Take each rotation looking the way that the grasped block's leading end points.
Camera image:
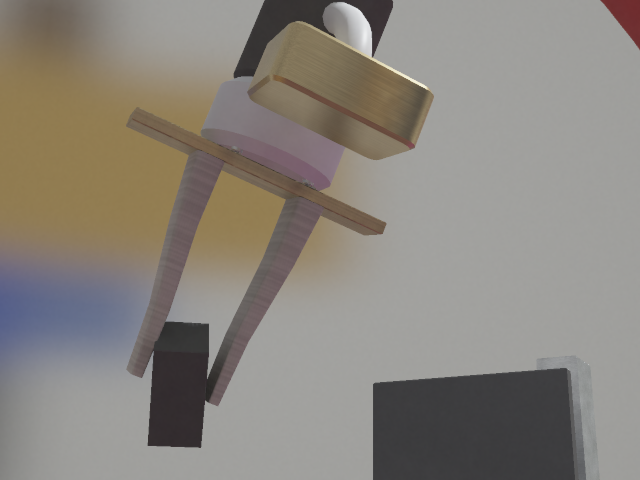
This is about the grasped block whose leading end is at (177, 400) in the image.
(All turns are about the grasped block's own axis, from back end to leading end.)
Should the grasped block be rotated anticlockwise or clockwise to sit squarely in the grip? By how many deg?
anticlockwise, 21°
